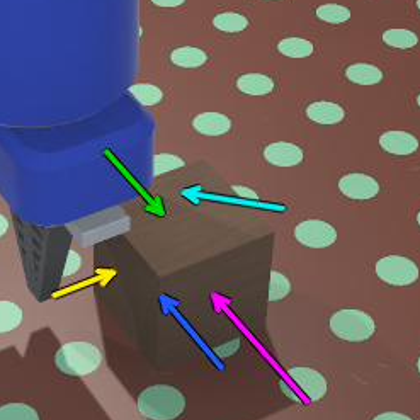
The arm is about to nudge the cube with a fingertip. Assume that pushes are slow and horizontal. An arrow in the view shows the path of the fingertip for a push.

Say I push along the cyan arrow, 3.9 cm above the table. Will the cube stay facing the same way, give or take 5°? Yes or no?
No
